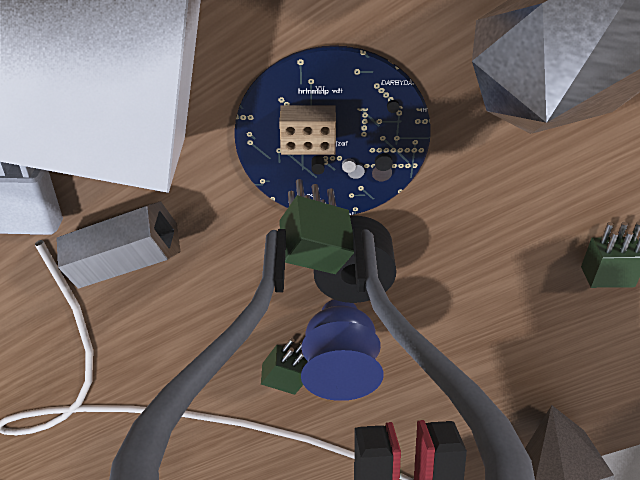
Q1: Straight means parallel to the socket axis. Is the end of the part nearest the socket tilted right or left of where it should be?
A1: left
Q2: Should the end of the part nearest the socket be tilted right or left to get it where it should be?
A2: right
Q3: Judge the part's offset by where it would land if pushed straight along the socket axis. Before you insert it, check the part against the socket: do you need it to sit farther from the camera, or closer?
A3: Closer
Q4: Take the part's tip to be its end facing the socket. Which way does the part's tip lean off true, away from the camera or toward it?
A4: Toward
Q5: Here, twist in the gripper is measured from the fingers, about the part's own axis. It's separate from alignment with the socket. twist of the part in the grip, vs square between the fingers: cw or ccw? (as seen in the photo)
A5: cw
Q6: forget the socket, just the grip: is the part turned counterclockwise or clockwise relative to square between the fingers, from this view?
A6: clockwise
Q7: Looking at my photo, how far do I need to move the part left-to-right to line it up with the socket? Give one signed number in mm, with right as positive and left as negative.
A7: -1.0 mm
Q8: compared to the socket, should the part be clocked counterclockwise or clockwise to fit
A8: counterclockwise
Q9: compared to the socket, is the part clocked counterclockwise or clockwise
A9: clockwise
